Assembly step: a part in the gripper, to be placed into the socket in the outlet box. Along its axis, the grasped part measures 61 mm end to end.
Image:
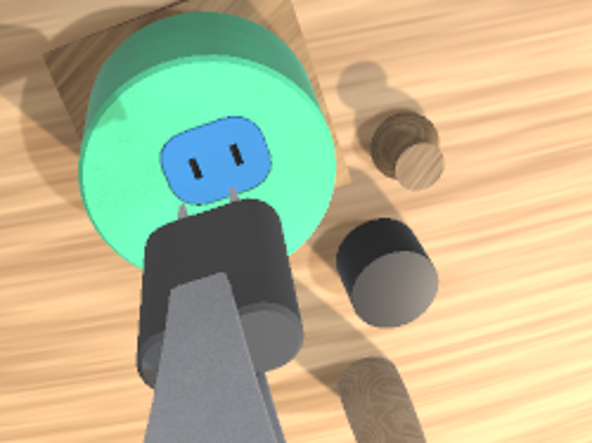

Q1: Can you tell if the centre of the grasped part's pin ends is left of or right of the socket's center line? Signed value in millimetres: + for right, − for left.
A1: -2.6
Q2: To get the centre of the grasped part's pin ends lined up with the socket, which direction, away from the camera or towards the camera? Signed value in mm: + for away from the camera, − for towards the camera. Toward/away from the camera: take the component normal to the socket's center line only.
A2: 13.7
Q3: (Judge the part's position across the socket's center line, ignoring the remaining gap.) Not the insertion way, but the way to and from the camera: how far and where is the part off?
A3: 13.7 mm too close to the camera
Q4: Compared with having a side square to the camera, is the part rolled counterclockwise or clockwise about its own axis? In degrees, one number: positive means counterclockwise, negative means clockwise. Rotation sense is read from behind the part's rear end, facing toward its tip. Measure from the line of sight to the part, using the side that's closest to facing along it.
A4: 16.2
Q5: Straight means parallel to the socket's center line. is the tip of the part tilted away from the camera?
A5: yes
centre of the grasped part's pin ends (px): [210, 206]
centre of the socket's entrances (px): [215, 161]
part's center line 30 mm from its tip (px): [214, 269]
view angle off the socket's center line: 26.8°
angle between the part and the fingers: 3.4°
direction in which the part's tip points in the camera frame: [0.03, -0.28, 0.96]
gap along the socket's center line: 50.6 mm
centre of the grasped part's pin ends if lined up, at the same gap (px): [226, 254]
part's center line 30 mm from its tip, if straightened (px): [217, 276]
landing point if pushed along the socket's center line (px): [202, 120]
